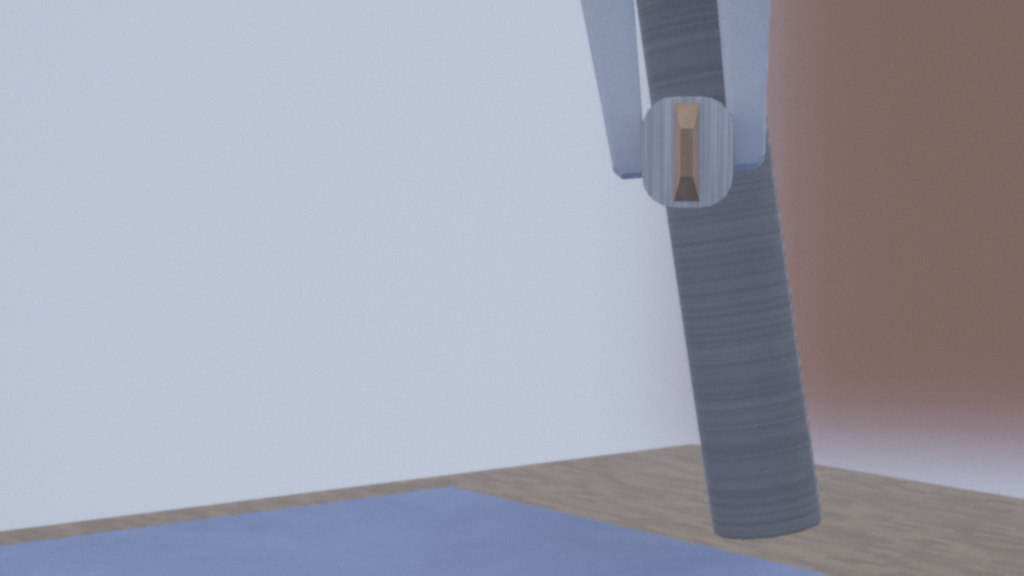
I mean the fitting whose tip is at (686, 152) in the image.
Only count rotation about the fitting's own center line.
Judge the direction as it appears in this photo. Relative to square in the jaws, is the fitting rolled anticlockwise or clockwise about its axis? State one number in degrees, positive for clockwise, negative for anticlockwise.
4
